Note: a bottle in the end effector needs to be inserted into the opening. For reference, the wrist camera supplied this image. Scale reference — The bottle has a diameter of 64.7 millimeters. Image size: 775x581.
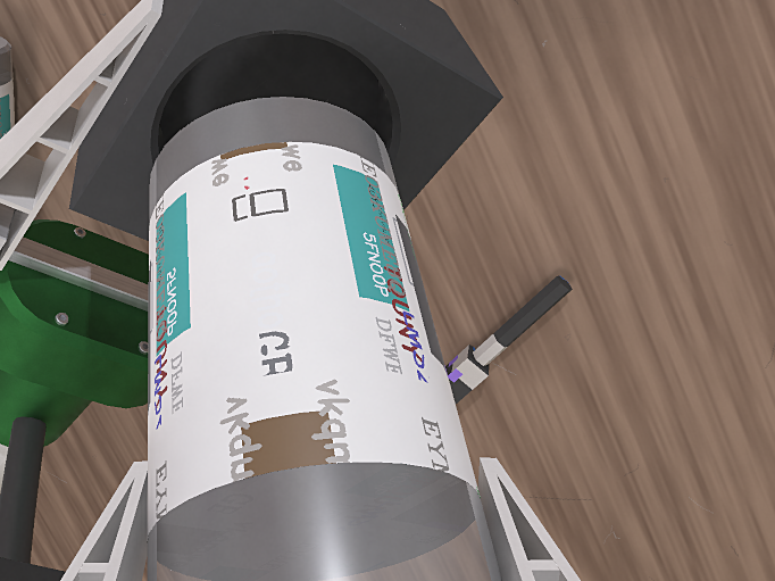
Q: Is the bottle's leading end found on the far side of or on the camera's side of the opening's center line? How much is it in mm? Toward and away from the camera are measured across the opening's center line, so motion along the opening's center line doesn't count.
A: Far side, 2.7 mm
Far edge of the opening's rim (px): (293, 234)
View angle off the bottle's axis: 49°
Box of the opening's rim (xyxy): [158, 38, 394, 236]
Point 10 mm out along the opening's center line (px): (281, 165)
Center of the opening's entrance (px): (277, 145)
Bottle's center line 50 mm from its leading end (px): (291, 343)

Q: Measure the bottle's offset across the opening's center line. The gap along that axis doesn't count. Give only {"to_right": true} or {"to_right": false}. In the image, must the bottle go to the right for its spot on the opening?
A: {"to_right": true}

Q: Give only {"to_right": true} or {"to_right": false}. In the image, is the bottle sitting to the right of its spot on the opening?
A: {"to_right": false}
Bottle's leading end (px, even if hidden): (270, 180)
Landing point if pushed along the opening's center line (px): (265, 155)

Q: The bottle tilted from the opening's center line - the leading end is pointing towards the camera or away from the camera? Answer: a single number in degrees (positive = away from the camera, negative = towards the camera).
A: -12

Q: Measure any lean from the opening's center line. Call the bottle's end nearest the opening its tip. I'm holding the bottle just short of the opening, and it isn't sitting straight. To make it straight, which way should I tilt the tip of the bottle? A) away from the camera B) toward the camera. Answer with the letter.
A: A
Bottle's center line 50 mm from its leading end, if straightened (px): (293, 313)
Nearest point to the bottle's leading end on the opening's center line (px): (282, 170)
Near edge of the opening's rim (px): (258, 39)
